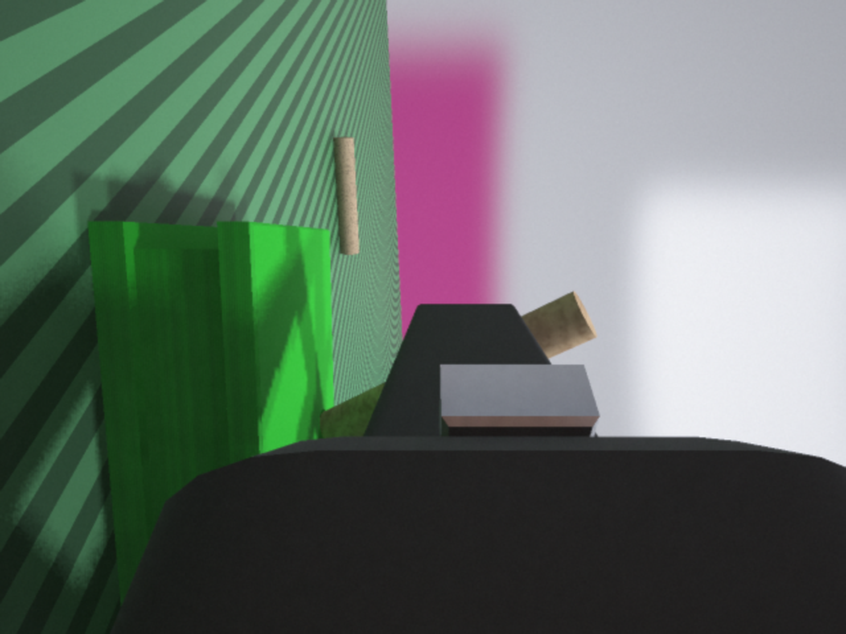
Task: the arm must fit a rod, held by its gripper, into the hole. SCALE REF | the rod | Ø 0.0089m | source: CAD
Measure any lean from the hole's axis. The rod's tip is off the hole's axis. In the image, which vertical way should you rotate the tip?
Up
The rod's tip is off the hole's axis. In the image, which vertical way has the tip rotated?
Down
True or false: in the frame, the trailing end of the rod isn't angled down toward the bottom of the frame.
True
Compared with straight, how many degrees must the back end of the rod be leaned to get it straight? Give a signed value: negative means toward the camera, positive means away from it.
+27°
